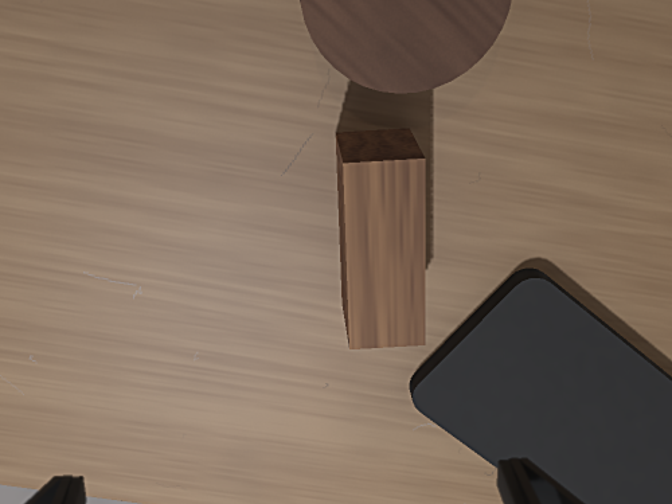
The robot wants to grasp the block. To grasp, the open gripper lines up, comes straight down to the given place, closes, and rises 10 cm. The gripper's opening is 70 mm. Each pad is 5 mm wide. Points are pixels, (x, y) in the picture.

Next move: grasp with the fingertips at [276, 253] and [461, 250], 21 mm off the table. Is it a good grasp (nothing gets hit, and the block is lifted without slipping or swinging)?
Yes.
